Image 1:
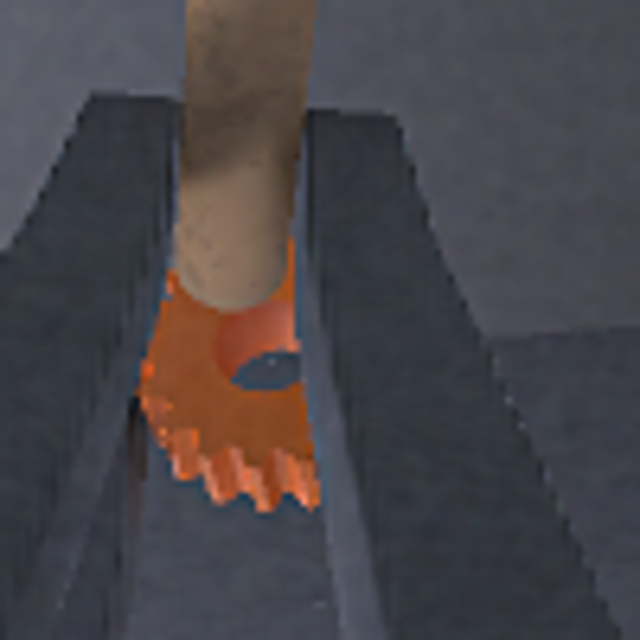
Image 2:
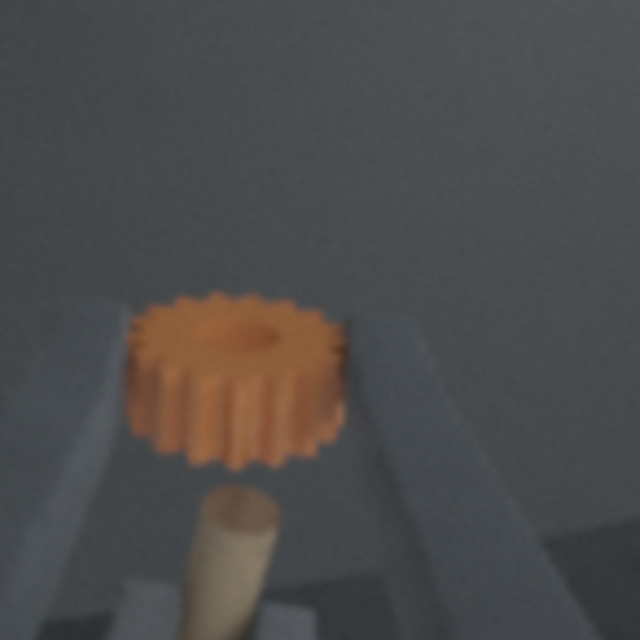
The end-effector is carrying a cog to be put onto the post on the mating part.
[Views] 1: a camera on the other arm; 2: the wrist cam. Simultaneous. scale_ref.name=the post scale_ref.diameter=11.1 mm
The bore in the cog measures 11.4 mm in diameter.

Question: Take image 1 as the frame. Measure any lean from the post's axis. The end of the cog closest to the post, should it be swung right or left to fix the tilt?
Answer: It should be swung right.
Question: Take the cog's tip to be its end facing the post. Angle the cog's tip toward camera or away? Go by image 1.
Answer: away
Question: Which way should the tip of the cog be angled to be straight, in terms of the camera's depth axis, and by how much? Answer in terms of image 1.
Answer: Away from the camera, 7°
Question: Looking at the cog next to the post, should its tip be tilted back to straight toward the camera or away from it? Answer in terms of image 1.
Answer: Its tip should be tilted back away from the camera.
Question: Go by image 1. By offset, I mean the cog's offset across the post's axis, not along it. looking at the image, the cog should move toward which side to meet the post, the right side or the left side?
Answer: the left side
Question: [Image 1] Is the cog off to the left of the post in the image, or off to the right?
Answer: It's off to the right.
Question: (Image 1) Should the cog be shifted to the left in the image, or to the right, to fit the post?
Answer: It should be shifted to the left.
